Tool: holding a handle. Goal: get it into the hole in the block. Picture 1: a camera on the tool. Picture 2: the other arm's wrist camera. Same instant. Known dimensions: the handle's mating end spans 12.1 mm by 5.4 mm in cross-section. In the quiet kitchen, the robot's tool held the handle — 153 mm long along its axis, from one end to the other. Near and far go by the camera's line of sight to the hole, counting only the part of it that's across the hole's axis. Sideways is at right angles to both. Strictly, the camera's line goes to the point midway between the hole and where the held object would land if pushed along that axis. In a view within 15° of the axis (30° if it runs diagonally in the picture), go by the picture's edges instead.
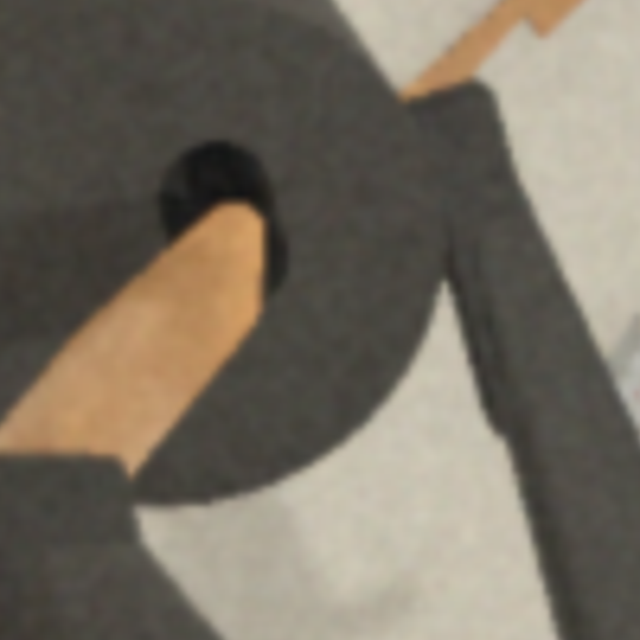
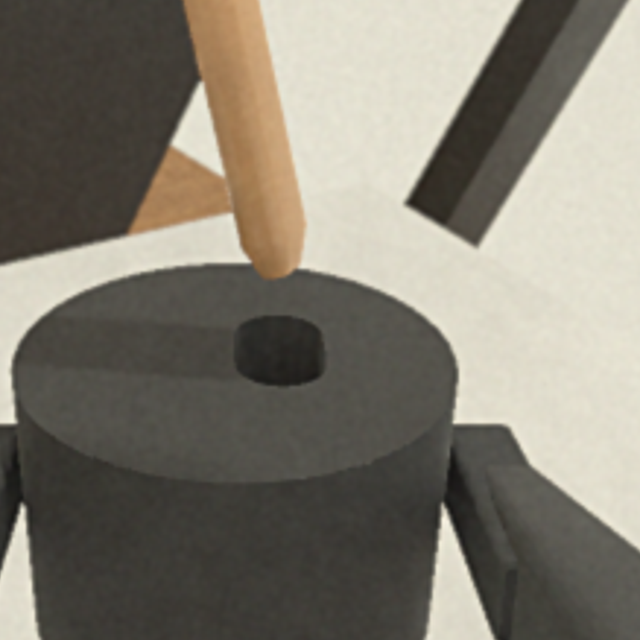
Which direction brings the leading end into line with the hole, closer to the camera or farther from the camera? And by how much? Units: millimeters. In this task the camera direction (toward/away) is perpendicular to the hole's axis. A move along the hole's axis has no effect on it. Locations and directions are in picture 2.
0.0 mm

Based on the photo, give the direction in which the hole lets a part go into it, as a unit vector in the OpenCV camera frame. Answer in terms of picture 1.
[0.02, -0.40, 0.92]

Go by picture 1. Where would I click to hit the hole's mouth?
(223, 227)

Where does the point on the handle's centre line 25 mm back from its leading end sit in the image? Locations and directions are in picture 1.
(187, 315)

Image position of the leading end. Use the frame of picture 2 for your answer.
(282, 270)

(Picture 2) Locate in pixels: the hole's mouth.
(279, 349)

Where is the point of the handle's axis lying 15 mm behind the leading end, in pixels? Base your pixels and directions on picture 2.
(252, 136)

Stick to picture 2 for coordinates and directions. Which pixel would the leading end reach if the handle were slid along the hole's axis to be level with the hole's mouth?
(279, 349)

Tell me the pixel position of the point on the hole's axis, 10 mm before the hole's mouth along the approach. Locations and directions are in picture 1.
(237, 263)

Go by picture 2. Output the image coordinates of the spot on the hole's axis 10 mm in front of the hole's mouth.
(282, 270)

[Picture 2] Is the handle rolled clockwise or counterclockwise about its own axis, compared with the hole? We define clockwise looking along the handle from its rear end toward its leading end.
Clockwise

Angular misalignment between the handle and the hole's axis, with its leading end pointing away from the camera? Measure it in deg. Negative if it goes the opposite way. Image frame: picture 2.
-13

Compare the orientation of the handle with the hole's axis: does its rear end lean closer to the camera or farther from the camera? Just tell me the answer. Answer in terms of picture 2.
Farther

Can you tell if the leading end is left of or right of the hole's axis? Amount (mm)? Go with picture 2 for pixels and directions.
0.0 mm

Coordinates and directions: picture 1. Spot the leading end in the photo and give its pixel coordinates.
(237, 263)

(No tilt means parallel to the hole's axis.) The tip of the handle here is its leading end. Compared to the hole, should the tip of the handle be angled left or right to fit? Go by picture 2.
Left.

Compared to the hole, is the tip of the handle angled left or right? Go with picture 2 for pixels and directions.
Right.

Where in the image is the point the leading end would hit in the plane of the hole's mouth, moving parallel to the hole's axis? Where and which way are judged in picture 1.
(223, 227)

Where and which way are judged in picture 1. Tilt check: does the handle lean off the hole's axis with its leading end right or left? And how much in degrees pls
12 degrees right
